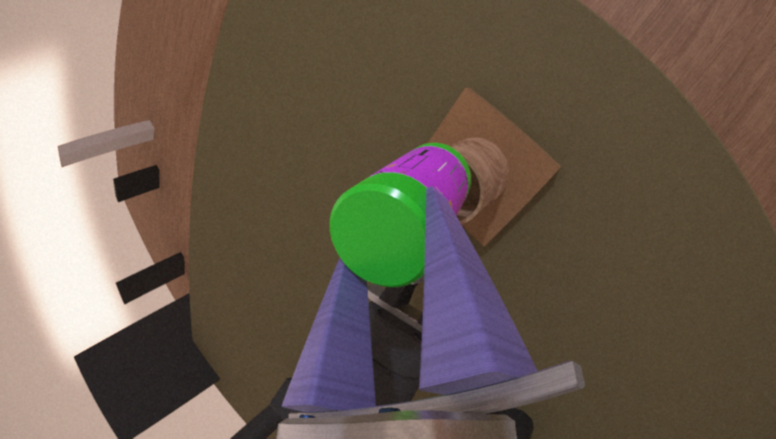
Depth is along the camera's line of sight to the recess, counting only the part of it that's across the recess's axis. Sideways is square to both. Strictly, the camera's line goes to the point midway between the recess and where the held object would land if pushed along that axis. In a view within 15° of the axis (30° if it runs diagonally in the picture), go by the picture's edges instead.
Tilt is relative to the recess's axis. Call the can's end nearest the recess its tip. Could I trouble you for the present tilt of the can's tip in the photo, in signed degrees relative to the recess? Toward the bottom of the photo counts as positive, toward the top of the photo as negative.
-7°

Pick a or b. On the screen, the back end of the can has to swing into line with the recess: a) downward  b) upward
b

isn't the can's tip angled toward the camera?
no

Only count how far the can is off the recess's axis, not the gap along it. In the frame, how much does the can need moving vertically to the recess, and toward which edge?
10 mm, toward the bottom edge

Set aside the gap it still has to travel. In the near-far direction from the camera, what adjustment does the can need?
Move it farther from the camera.
